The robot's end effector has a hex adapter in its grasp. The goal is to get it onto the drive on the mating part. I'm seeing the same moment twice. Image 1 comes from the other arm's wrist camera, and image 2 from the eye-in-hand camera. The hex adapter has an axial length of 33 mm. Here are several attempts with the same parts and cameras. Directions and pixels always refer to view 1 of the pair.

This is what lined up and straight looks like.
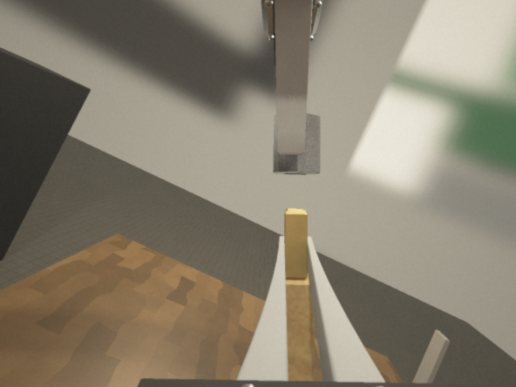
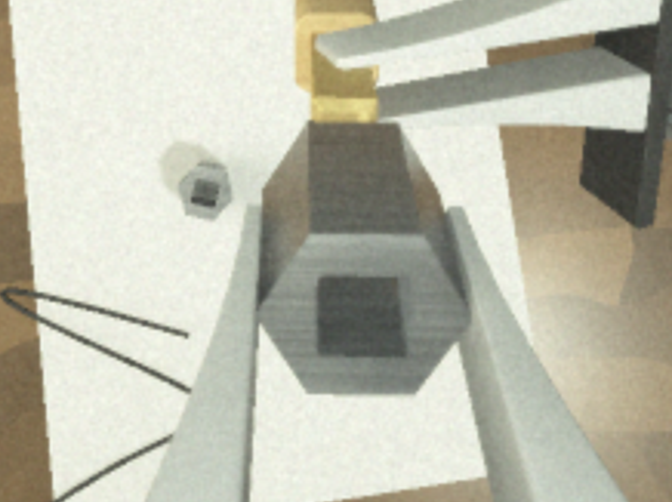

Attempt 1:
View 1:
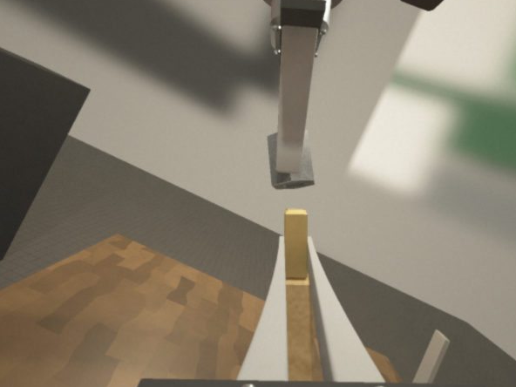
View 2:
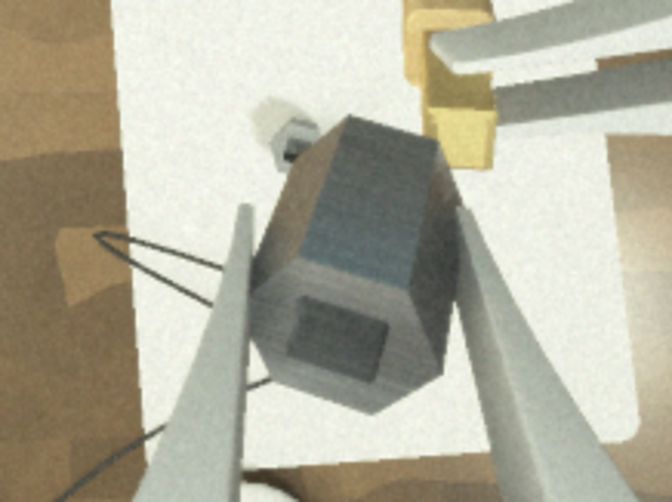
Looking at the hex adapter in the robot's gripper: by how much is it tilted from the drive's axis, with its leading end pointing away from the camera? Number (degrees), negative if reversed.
-9

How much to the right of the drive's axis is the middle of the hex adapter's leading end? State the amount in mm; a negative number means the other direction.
-1.0

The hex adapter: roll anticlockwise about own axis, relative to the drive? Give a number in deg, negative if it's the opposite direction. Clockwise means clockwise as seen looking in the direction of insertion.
-9
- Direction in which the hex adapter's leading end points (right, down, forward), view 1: [0.10, 0.96, -0.27]
